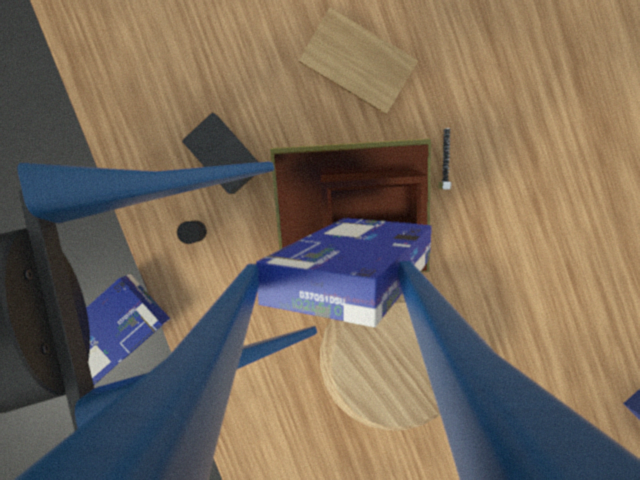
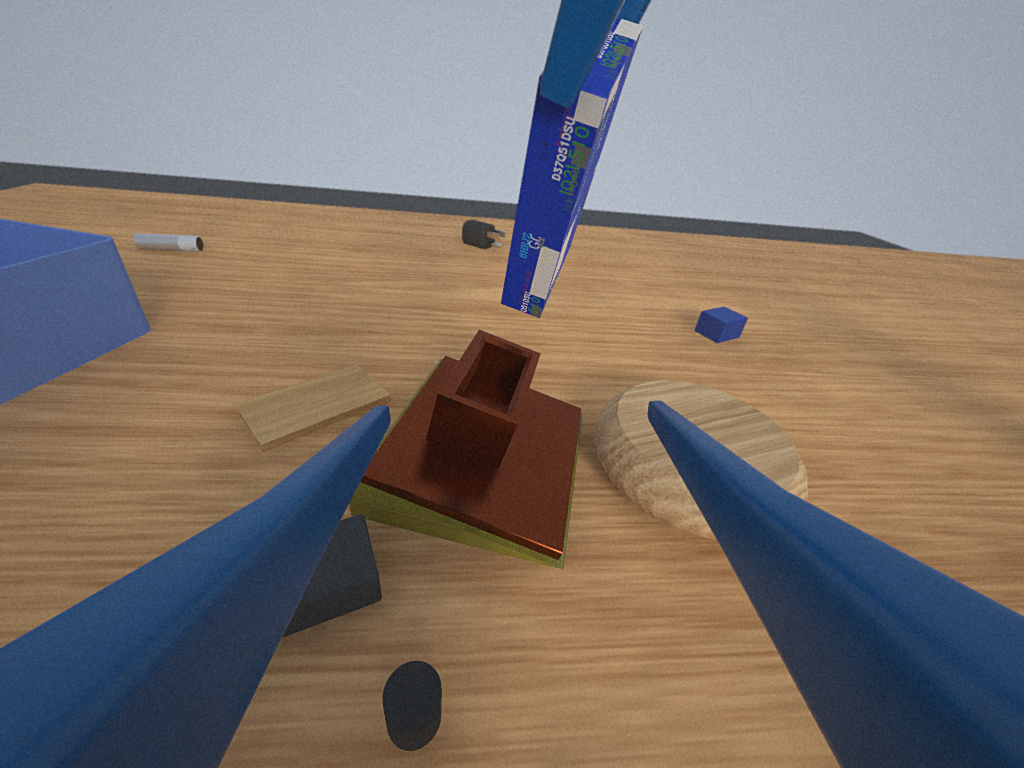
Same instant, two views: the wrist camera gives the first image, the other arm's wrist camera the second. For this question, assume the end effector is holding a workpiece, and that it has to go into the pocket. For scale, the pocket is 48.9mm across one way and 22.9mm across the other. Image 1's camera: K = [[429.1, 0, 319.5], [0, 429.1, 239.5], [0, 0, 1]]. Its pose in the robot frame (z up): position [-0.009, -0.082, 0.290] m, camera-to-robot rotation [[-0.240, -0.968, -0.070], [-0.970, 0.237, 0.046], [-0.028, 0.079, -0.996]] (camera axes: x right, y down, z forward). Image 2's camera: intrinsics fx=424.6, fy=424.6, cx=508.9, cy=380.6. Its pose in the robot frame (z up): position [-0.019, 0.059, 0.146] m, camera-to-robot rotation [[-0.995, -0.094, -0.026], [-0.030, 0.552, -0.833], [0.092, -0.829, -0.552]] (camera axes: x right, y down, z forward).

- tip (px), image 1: (385, 237)
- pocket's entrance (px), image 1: (374, 208)
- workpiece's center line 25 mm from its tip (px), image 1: (367, 251)
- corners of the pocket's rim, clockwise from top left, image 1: (330, 191), (417, 186), (417, 225), (333, 230)
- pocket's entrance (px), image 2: (495, 370)
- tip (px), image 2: (537, 273)
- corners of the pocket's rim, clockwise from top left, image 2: (486, 338), (528, 354), (507, 411), (455, 390)
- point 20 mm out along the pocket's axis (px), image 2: (508, 334)
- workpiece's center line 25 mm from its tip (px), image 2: (551, 221)
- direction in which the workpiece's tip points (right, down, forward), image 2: [-0.13, 0.49, 0.86]
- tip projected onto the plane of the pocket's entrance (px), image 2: (501, 373)
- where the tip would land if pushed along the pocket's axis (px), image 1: (374, 213)
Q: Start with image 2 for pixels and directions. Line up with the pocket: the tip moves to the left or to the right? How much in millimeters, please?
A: 3 mm left
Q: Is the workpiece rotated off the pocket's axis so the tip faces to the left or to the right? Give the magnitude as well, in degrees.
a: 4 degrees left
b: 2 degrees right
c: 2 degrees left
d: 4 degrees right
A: d
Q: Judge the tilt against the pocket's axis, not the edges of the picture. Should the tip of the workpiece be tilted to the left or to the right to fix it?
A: The tip should be tilted to the left.
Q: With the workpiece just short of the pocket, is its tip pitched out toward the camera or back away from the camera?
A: Back away from the camera
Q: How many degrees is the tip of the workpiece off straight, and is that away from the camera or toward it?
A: 25°, away from the camera
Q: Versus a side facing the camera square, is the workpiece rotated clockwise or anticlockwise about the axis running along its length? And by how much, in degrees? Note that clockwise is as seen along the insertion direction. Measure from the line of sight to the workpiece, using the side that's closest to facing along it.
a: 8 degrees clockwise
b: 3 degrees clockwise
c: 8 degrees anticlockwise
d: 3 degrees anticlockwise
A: a
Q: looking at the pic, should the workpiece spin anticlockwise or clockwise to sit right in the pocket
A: anticlockwise
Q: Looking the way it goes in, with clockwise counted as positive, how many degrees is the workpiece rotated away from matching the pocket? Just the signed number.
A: +2
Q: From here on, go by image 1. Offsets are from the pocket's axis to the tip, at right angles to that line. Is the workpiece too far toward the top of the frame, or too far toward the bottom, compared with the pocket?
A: Too far toward the bottom
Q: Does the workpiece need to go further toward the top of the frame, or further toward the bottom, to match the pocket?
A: Further toward the top
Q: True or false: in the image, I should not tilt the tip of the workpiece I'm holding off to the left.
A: False
